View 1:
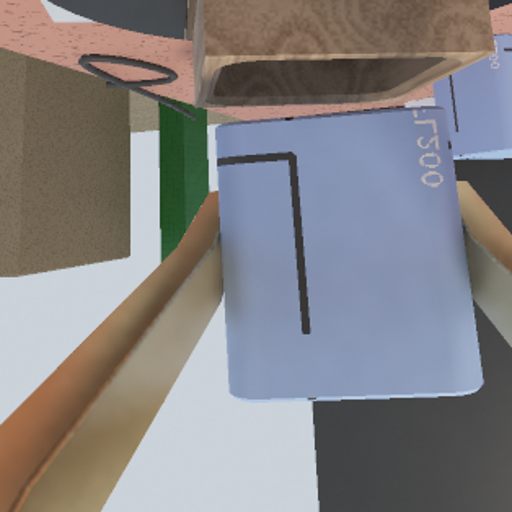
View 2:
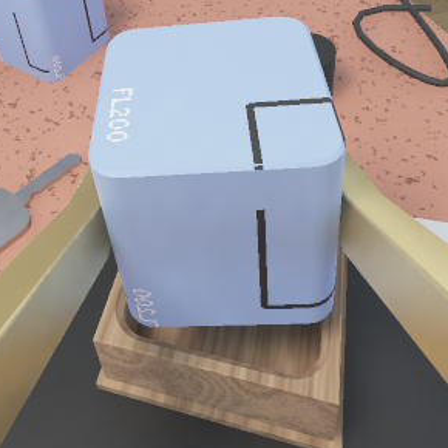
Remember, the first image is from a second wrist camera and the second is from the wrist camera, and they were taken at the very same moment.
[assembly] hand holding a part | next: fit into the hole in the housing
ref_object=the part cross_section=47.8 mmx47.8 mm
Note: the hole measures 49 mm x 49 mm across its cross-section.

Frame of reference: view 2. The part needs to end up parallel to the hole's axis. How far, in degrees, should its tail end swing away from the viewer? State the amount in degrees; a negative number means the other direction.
-1

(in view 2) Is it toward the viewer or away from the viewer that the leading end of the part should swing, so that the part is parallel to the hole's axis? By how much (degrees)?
away, 1 degree

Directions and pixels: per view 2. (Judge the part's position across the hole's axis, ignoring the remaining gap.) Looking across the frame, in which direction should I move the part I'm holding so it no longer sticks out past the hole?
To the right.

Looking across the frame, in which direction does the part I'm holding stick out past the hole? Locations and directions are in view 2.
To the left.

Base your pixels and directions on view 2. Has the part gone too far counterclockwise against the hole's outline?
Yes

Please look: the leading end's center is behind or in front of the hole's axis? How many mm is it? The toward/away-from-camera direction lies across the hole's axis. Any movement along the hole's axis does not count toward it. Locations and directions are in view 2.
behind, 0.3 mm

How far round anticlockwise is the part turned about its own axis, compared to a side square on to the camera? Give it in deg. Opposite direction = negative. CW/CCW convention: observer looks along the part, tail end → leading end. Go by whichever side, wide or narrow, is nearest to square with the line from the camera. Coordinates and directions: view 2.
-1
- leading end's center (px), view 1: [328, 125]
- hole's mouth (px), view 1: [320, 85]
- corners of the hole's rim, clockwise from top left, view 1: [227, 63], [464, 59], [384, 100], [211, 105]
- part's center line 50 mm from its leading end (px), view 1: [349, 354]
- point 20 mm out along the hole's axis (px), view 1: [326, 170]
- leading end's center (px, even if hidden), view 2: [223, 236]
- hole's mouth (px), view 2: [229, 259]
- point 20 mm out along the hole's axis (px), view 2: [226, 212]
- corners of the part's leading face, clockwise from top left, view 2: [140, 173], [299, 164], [335, 321], [130, 326]
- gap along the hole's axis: 9.7 mm
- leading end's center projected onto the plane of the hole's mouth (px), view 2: [225, 258]
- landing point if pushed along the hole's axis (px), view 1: [325, 85]

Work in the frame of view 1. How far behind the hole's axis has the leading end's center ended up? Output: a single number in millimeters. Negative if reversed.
+0.4
